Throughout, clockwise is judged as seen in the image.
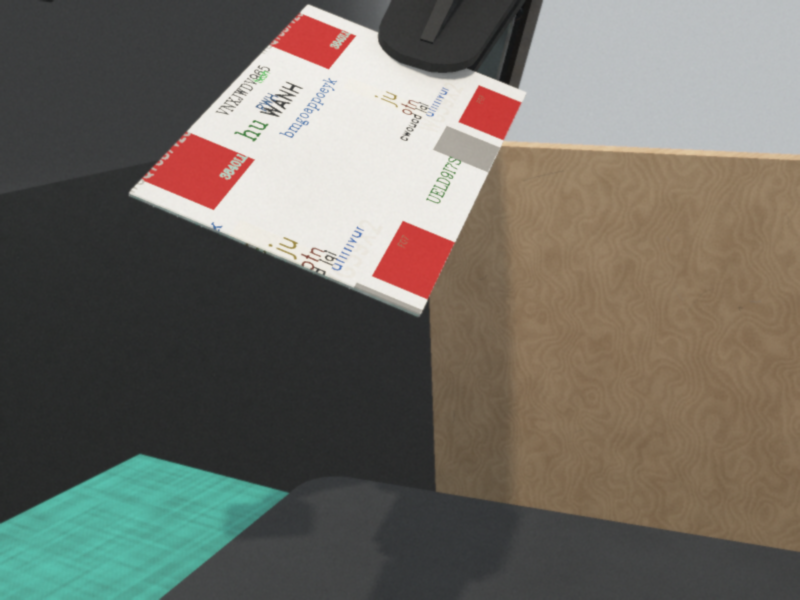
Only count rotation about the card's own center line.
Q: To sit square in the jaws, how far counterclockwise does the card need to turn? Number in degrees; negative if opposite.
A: 5
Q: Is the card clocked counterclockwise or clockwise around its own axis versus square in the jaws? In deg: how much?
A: 5° clockwise
